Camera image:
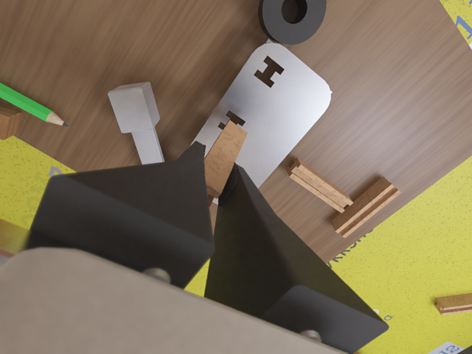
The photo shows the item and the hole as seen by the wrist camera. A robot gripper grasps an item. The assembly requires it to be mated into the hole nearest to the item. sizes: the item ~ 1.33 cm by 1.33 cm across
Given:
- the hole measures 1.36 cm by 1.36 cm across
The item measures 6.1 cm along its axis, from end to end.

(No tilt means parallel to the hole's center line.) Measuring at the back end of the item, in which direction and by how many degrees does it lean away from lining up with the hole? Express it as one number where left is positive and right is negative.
+15°

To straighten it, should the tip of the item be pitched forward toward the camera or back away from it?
The tip should be pitched back away from the camera.

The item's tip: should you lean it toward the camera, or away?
away

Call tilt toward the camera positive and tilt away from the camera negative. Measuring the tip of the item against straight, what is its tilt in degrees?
+4°
